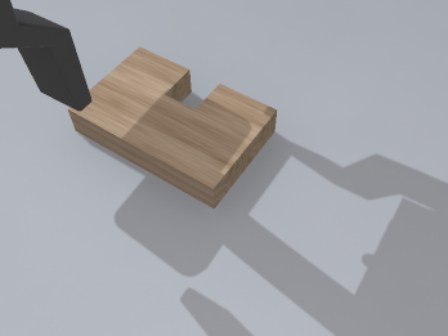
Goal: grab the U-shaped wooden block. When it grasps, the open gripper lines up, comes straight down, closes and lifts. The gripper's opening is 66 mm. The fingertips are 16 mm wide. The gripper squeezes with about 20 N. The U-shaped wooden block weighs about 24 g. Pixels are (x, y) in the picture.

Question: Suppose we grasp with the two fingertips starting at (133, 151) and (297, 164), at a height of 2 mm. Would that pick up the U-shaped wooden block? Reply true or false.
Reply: false
